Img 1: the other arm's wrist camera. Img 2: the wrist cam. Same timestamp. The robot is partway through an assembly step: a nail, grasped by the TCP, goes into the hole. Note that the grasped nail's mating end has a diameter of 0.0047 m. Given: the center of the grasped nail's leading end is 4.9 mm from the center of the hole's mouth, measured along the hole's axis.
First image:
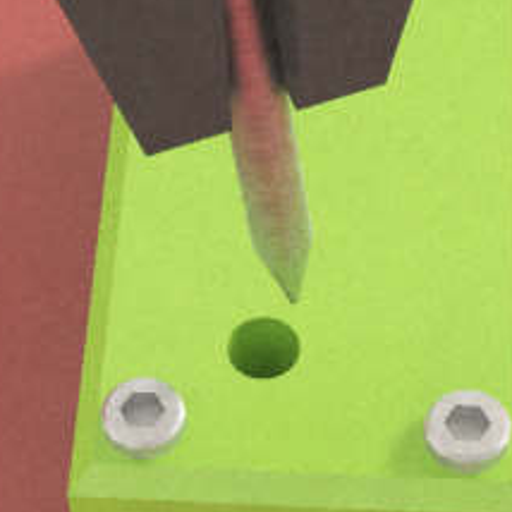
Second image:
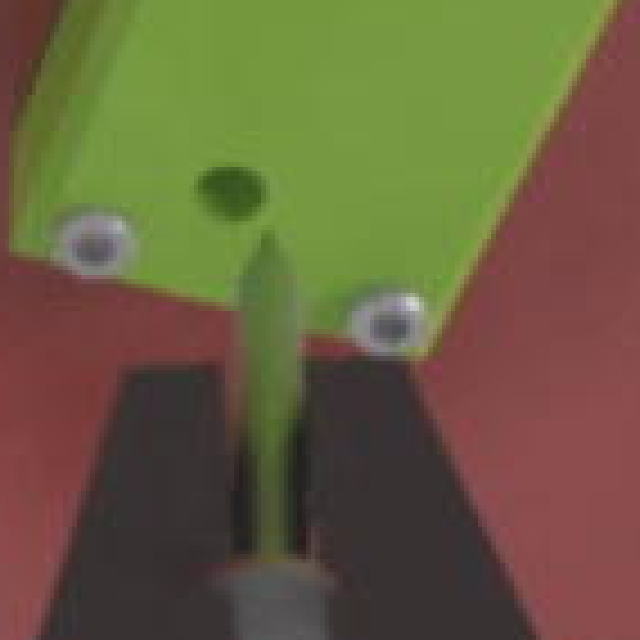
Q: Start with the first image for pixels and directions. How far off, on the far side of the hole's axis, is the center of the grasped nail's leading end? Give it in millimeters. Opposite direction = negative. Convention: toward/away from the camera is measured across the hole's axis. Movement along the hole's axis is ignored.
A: 1
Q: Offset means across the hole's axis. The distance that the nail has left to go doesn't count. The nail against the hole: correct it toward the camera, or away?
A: toward the camera
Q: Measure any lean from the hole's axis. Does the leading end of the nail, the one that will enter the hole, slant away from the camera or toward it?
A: toward
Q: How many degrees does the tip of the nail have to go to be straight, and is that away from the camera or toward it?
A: 9°, away from the camera
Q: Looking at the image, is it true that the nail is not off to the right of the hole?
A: No
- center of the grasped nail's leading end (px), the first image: [294, 300]
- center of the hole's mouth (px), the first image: [263, 347]
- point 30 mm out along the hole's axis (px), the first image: [245, 110]
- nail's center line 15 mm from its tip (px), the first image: [267, 162]
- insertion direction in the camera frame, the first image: [0.10, 0.63, 0.77]
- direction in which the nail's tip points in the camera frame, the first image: [0.19, 0.73, 0.66]
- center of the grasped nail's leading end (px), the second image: [269, 234]
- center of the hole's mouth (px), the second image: [229, 194]
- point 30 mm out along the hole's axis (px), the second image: [248, 505]
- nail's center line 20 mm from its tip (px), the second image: [270, 400]
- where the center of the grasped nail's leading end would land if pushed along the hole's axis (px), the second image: [265, 190]
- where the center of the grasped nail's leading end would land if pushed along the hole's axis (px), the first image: [296, 335]
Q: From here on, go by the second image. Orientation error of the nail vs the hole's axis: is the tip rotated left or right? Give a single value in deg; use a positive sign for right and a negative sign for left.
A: 2
